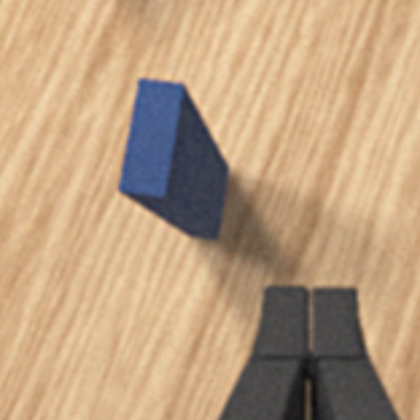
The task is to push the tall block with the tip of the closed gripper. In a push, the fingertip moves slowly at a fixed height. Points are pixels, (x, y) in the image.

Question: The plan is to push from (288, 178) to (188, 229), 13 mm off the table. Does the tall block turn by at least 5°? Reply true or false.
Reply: true
